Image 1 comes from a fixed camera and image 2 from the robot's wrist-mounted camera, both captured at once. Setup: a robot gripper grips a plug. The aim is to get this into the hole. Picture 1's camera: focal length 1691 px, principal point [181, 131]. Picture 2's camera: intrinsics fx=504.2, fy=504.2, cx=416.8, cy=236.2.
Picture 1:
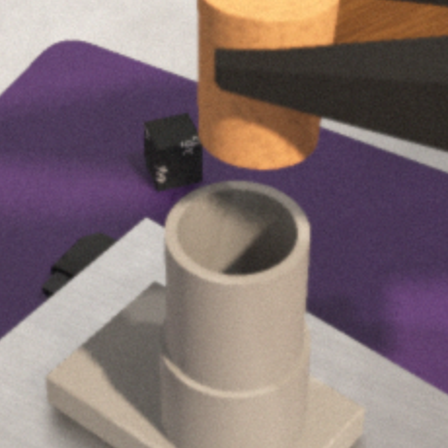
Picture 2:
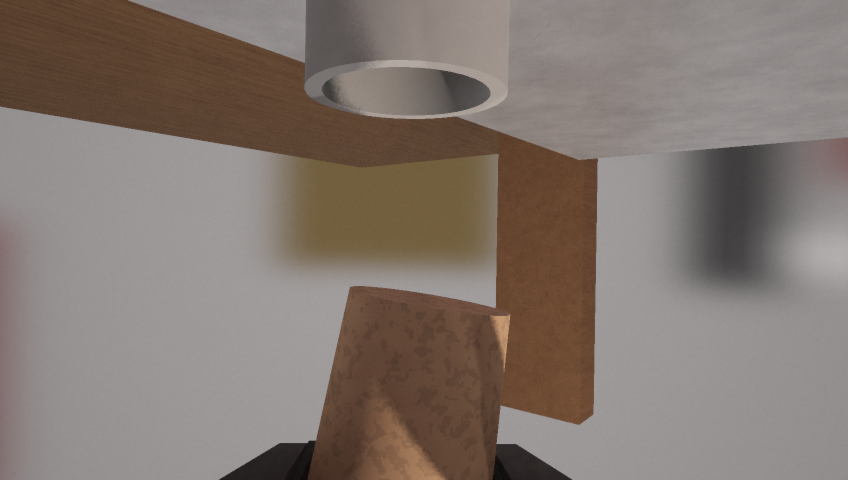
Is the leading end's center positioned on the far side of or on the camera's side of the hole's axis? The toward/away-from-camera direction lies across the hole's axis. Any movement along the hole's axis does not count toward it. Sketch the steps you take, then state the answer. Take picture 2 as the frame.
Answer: Picture 2: leading end at [429, 299], hole at [406, 95]
Picture 1: leading end at [258, 135], hole at [237, 231]
Let g be the gap along the axis, d the offset away from picture 2's camera, and s the offset to the right in picture 2
s ≈ 4.9 mm
In picture 2 it looks 35.4 mm out along the axis: 0.96 g + 0.27 d - 0.01 s = 35.4
In picture 1 it looks 4.6 mm across the axis (right is positive): -1.0 d + 0.01 s = 4.6
Solving: g = 38.2 mm, d = -4.6 mm
Answer: camera's side

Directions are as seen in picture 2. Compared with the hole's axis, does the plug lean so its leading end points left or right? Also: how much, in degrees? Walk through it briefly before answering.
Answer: Leading end at [429, 299]
30 mm back along its center line: [402, 466]
If it were straight, that would be at [426, 466]
The difference has a component of 24.4 px left
At about 5.58 px/mm, that's 24.4 / 5.58 = 4.4 mm
Its tail end leans asin(4.4 / 30) = 8° that way, so its leading end points right
Answer: right, 8°

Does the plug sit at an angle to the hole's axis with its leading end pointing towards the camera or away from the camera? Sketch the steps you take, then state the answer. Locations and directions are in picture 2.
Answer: If it were straight, the plug would be seen about 97° from end-on
It's seen about 95° from end-on
Its tail end leans 97 - 95 = 2° towards the camera, so its leading end points away from the camera
Answer: away

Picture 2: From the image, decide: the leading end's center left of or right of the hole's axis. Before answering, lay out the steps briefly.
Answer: Leading end at [429, 299], hole at [406, 95]
Gap along the axis ≈ 38.2 mm
Pushed straight in, it lands at [433, 88]
Its miss has a component of 26.5 px right
Scale that way ≈ 5.4 px/mm
Offset = 26.5 / 5.4 = 4.9 mm
Answer: right
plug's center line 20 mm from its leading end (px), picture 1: [263, 64]
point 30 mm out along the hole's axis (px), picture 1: [239, 146]
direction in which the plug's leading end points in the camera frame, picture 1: [-0.03, 0.83, 0.55]
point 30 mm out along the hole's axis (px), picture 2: [403, 253]
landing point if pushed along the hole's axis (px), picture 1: [254, 245]
